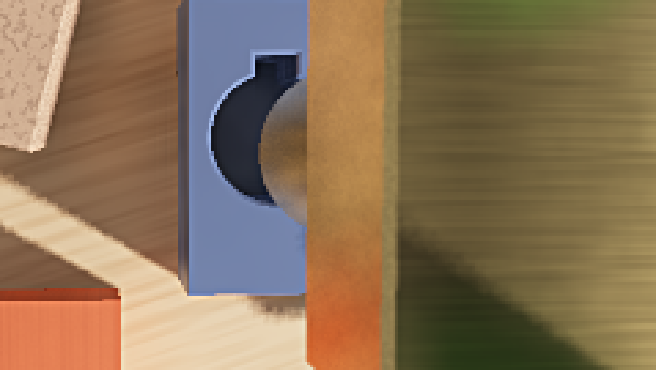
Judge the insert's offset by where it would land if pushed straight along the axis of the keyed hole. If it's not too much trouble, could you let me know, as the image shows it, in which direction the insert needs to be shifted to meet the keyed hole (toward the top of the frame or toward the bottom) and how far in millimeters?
Toward the top of the frame, 2 mm

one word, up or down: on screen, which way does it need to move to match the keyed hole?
up
